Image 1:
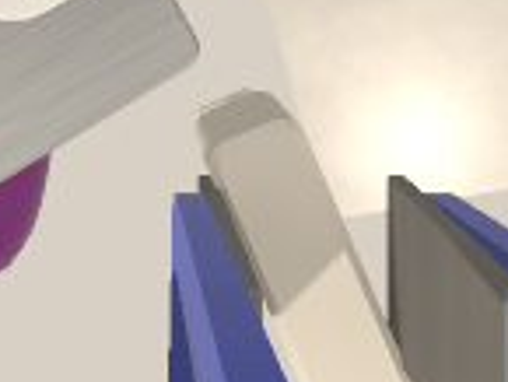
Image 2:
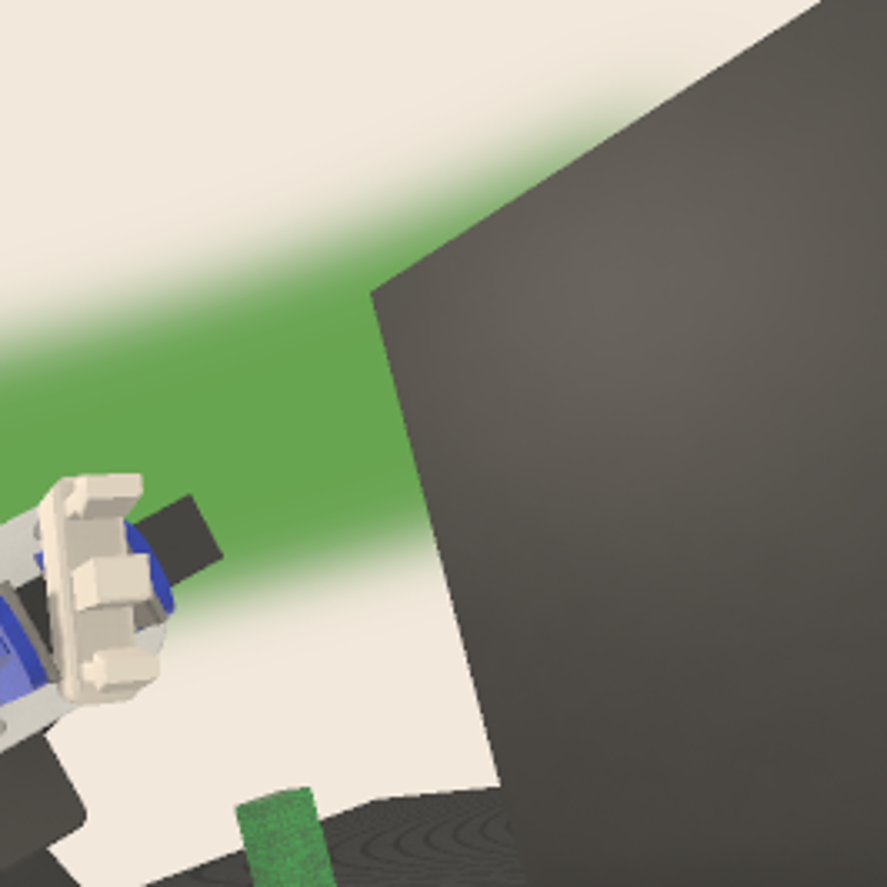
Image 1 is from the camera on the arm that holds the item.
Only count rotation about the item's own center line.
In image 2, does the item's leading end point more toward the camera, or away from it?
Toward

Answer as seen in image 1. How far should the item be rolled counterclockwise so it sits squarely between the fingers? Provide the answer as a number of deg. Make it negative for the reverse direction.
-23.3

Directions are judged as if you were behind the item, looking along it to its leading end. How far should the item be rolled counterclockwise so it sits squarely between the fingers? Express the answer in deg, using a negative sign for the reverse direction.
-23.3
